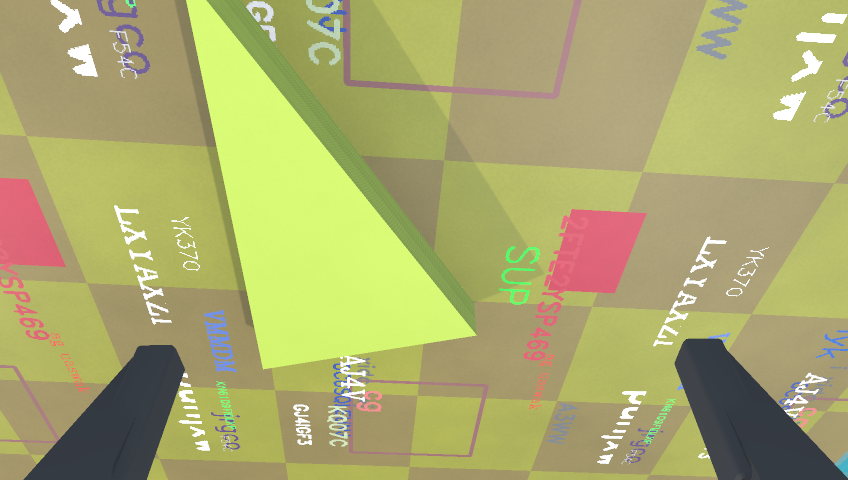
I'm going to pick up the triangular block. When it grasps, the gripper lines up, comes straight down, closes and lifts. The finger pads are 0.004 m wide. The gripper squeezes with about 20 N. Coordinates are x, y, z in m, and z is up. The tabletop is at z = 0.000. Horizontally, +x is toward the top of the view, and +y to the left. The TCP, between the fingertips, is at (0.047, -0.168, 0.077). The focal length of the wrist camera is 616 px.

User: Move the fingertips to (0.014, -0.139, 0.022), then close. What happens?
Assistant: The fingers miss it, and close on air.

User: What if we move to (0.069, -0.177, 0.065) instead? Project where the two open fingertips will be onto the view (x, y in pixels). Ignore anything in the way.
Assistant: (219, 212) and (743, 204)

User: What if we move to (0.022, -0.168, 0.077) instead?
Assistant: (213, 434) and (643, 429)
